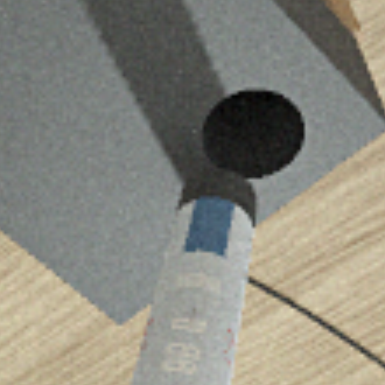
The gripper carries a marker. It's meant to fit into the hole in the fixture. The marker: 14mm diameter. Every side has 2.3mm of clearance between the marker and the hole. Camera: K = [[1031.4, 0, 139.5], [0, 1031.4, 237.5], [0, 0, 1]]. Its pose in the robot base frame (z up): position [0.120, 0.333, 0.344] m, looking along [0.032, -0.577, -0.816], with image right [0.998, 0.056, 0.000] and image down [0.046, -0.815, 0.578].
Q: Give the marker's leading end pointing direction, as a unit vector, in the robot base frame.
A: [0.17, 0.02, -0.98]

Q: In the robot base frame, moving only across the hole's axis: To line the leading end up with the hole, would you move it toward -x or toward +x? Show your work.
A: Move to the right ≈ 7.6 mm, along [0.97, 0.23, 0.00]
Move away from the viewer ≈ -8.7 mm, along [0.23, -0.97, 0.00]
x: 7.6 × 0.97 + -8.7 × 0.23 = 5.4 mm
Final answer: +x

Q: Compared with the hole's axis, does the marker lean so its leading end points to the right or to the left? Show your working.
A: Leading end at (219, 198)
30 mm back along its center line: (198, 302)
If it were straight, that would be at (231, 303)
The difference has a component of 33.1 px to the left
At about 6.38 px/mm, that's 33.1 / 6.38 = 5.2 mm
Its tail end leans asin(5.2 / 30) = 10° that way, so its leading end points to the right
Final answer: Right

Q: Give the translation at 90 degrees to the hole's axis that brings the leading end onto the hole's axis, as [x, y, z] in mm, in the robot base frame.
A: [5.4, 10.2, 0.0]

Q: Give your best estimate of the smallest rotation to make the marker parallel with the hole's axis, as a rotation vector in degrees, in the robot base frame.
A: [-1, 10, 0]

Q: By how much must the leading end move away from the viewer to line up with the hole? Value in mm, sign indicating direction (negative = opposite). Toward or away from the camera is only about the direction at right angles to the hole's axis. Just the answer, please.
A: -8.7

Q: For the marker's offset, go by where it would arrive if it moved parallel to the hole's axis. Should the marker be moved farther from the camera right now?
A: No

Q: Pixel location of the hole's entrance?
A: (253, 135)

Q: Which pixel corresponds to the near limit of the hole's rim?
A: (247, 89)

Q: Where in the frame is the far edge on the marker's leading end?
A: (223, 225)

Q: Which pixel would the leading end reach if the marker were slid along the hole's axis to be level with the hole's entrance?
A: (217, 182)
